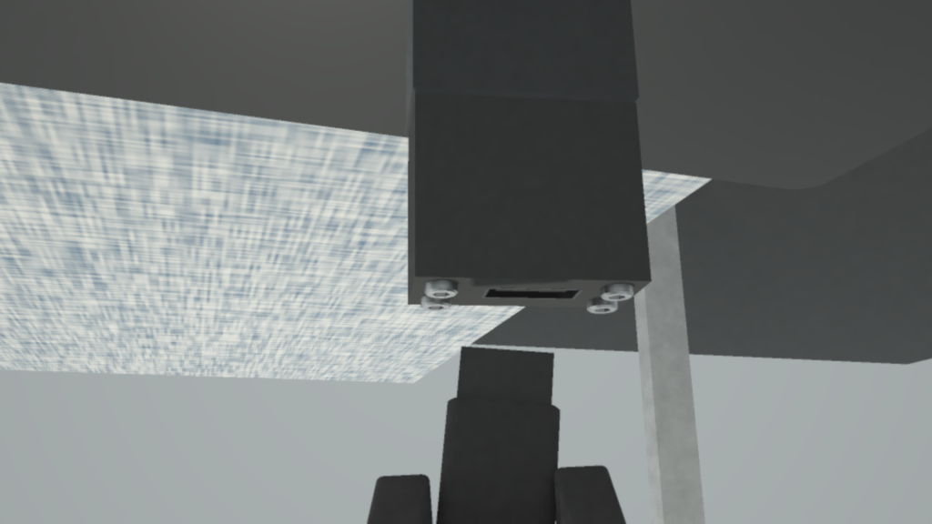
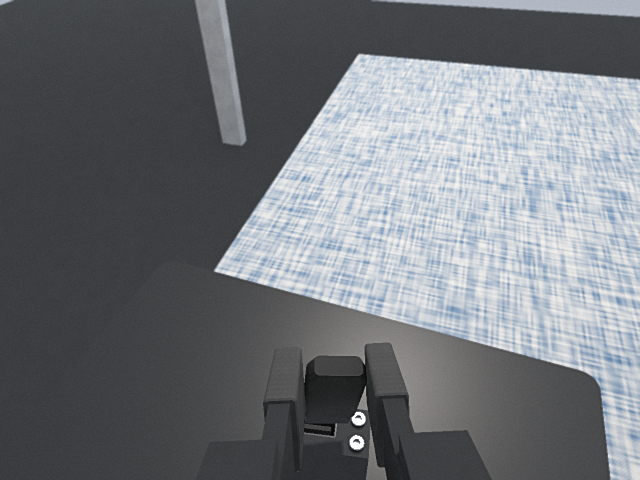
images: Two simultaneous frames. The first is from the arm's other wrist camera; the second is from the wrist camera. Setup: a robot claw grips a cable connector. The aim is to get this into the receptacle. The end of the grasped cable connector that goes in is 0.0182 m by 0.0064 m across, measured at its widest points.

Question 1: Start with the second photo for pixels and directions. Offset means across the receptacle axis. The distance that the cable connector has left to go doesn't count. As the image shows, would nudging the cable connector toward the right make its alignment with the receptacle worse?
Yes
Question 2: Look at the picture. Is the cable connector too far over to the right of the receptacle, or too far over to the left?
right
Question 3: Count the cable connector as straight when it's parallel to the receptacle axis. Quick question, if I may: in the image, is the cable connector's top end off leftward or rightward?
It is off 6° rightward.
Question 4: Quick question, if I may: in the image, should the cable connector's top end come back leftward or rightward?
It should come back 6° leftward.
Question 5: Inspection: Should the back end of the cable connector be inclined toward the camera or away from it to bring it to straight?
The back end should be inclined 5° away from the camera.
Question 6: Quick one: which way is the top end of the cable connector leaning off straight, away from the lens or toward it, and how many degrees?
Toward the lens, 5°
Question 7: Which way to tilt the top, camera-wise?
Away from the camera.
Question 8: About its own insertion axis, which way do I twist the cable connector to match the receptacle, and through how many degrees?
Clockwise, through 9 degrees.
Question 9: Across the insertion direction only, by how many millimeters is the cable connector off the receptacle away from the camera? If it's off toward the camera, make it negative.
-2 mm
